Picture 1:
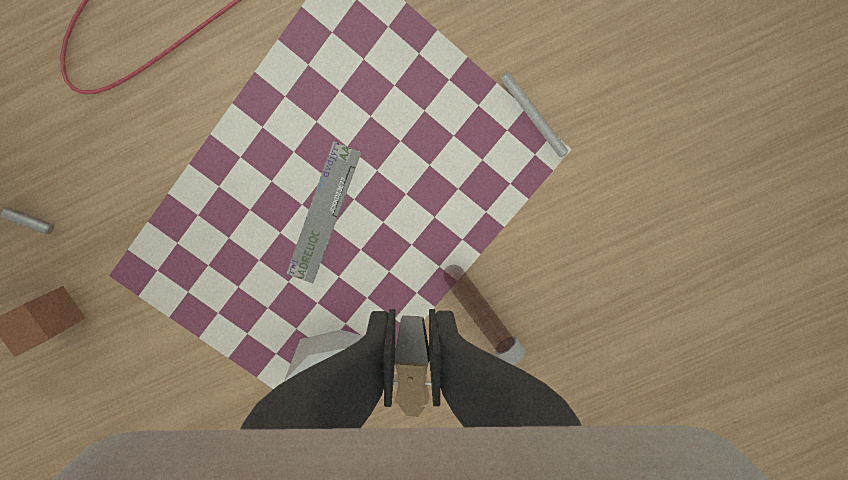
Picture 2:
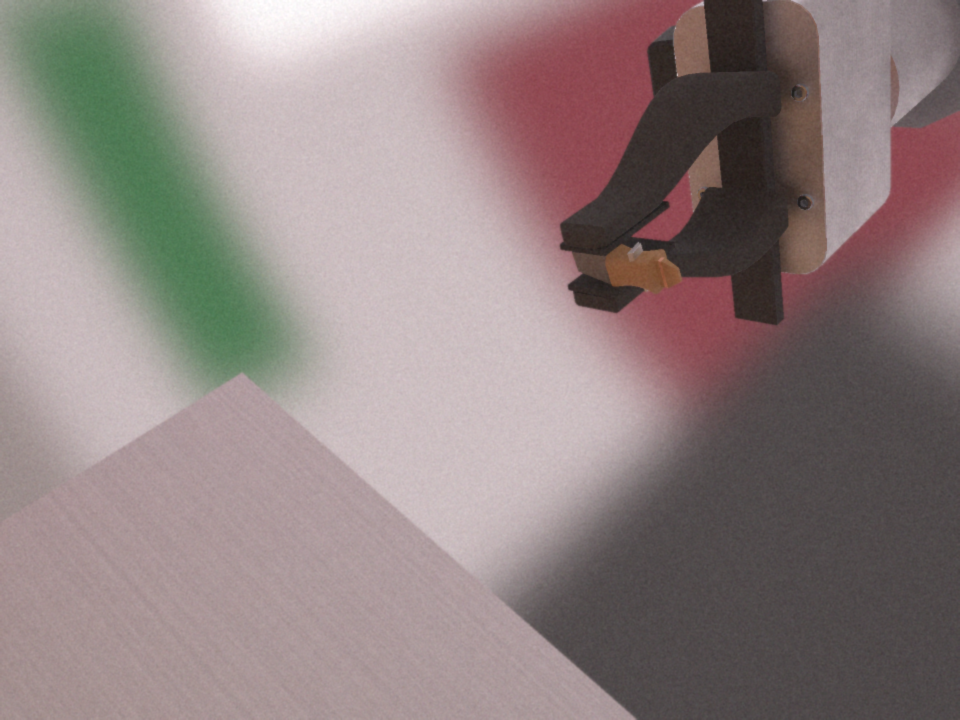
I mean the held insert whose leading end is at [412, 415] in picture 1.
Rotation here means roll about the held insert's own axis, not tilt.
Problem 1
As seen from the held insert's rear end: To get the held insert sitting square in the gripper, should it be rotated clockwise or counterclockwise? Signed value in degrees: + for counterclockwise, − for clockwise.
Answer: 10
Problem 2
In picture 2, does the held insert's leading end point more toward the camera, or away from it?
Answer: Toward
